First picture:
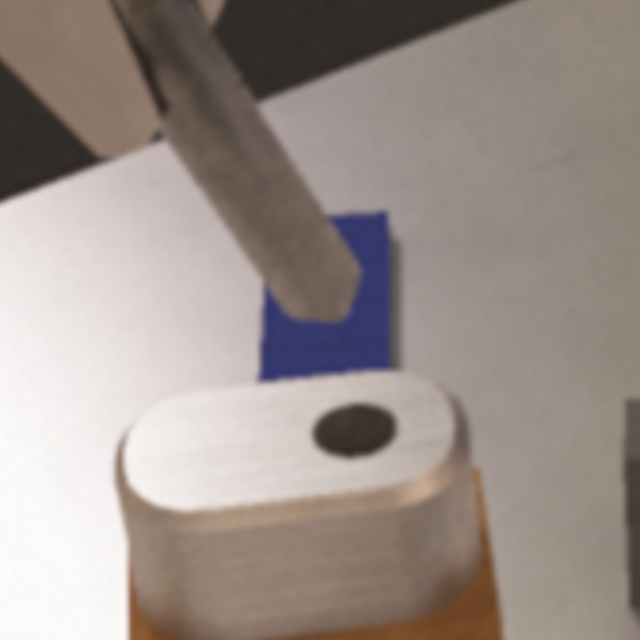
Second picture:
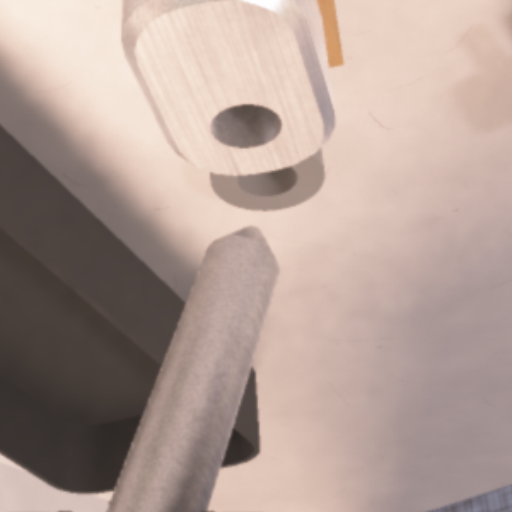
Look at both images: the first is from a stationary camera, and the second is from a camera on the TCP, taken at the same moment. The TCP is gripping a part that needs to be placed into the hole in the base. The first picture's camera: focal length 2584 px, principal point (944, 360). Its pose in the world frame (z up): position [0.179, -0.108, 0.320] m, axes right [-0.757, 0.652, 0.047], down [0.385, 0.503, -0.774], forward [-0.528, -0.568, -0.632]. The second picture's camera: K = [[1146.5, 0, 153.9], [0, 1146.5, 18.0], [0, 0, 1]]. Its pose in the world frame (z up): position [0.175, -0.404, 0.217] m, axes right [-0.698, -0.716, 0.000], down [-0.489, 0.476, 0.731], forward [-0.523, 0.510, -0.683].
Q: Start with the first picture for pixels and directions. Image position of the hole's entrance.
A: (355, 430)

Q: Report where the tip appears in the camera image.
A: (337, 312)

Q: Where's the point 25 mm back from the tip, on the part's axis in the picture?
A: (250, 180)

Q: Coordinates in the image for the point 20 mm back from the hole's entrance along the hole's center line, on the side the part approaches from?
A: (337, 296)

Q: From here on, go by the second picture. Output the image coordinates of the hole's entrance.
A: (246, 126)

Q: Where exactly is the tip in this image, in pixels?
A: (253, 232)

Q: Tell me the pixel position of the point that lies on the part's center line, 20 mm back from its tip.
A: (212, 349)

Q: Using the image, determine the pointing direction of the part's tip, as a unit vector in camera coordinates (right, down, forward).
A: [0.30, -0.54, 0.79]

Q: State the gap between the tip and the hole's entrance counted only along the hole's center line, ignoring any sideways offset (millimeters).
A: 18 mm

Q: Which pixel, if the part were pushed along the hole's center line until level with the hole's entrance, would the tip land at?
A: (245, 125)

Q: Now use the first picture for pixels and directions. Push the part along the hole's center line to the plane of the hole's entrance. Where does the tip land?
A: (353, 430)

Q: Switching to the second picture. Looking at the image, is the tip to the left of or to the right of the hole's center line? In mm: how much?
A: 0 mm

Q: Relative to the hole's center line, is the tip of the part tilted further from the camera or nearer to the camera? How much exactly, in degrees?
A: Further, 14.2°

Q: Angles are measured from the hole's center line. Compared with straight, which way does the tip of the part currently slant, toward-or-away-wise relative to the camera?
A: Away from the camera

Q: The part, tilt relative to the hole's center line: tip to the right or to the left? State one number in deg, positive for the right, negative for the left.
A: 16.4

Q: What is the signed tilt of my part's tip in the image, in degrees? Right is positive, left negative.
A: 16.4°
